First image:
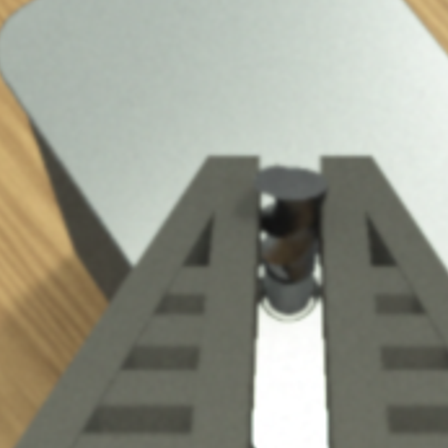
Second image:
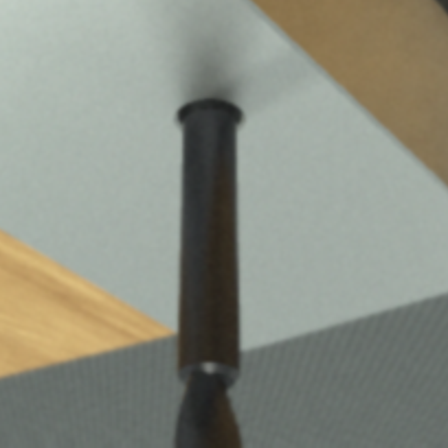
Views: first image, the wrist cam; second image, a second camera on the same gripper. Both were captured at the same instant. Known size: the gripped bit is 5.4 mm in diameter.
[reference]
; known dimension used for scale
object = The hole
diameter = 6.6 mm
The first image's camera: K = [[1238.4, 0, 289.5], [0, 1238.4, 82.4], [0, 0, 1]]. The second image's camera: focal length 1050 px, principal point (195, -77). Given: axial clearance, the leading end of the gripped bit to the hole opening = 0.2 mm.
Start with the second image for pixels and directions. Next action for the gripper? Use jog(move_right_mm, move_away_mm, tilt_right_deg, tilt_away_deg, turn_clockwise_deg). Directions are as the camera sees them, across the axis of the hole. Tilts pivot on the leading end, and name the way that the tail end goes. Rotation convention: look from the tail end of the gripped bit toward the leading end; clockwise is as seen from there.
jog(0.0, 0.2, 0, 0, 0)
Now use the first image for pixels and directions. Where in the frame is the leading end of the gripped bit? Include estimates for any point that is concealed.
(288, 293)
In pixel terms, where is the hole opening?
(288, 291)
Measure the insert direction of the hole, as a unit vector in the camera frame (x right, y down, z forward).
[0.00, 0.30, 0.95]
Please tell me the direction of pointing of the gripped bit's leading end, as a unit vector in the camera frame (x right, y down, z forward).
[0.00, 0.30, 0.95]
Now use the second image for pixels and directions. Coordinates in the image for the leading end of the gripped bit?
(209, 119)
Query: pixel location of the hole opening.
(209, 119)
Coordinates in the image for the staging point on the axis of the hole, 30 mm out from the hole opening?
(209, 429)
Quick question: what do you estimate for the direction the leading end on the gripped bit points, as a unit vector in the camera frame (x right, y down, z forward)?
[0.01, -0.71, 0.71]
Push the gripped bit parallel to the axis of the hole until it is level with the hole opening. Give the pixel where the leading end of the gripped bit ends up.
(209, 118)
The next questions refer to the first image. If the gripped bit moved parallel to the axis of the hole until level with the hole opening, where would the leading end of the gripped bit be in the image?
(288, 293)
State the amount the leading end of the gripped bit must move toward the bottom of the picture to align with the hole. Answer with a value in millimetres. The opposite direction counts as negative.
0
